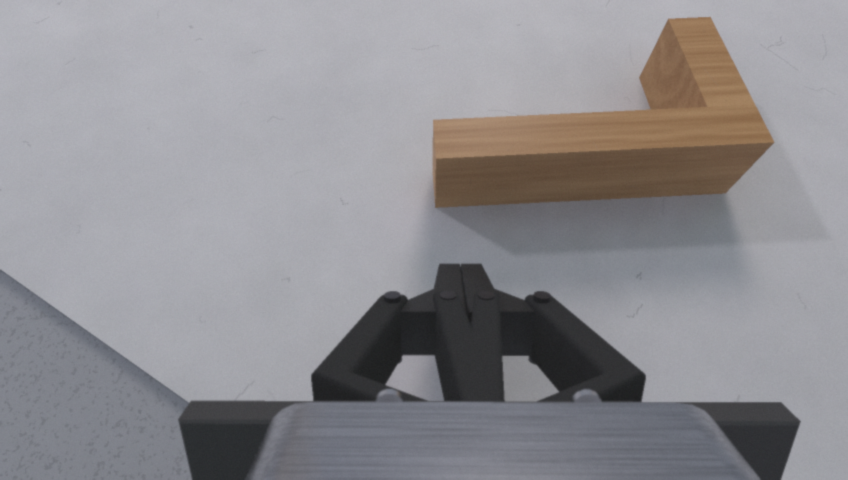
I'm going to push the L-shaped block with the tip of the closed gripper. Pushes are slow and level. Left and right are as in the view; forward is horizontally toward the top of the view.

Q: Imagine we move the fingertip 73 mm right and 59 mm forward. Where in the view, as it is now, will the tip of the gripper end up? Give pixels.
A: [641, 142]

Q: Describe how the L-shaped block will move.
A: It slides along with almost no turn.
